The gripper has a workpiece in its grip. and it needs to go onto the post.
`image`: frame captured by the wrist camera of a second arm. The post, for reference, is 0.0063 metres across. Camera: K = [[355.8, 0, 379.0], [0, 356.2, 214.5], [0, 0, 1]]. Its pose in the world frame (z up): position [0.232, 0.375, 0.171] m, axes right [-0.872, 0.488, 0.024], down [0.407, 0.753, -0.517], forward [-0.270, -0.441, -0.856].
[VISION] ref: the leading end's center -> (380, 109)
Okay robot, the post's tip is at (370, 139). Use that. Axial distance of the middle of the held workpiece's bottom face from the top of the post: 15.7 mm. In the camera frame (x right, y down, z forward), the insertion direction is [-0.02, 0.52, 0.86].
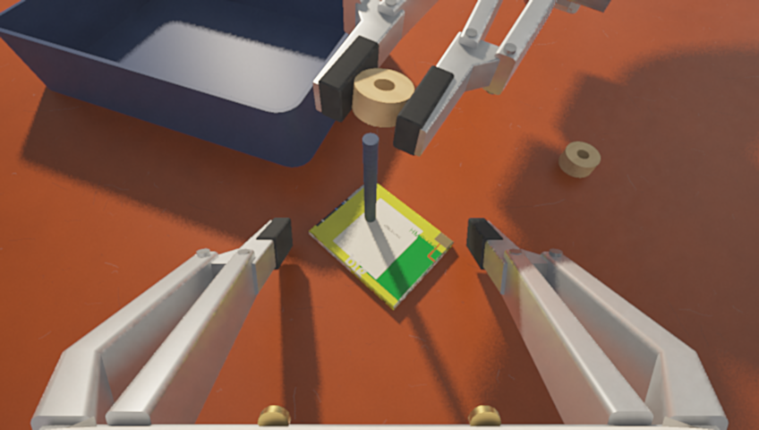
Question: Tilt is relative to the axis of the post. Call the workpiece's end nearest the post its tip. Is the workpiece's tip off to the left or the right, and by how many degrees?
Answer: The left, 6°
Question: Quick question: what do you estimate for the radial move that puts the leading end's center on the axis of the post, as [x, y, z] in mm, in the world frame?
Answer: [2.7, -2.3, 0.0]
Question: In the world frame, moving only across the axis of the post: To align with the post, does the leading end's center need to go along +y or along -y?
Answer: -y
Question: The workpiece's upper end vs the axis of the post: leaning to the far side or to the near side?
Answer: far side
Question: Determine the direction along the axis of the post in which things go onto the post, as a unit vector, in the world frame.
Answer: [0.00, 0.00, -1.00]
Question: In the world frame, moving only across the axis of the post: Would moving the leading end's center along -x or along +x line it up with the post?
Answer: +x
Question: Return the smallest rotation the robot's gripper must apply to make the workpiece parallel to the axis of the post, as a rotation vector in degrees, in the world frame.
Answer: [-3, 9, 0]
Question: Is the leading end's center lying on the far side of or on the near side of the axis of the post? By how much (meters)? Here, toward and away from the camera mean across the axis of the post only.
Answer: 0.0007 m to the near side
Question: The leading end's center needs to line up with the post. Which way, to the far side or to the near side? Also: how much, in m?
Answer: 0.0007 m to the far side
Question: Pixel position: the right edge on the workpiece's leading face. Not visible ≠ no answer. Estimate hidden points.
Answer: (408, 113)
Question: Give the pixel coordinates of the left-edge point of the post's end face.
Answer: (362, 138)
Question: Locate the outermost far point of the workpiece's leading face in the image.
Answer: (380, 93)
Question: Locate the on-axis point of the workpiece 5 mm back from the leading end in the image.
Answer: (382, 97)
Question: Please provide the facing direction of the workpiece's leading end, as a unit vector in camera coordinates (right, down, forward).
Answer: [-0.13, 0.62, 0.77]
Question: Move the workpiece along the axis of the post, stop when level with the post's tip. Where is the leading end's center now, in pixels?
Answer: (379, 140)
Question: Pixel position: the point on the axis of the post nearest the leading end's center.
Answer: (370, 108)
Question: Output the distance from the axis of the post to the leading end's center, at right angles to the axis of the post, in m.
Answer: 0.0036
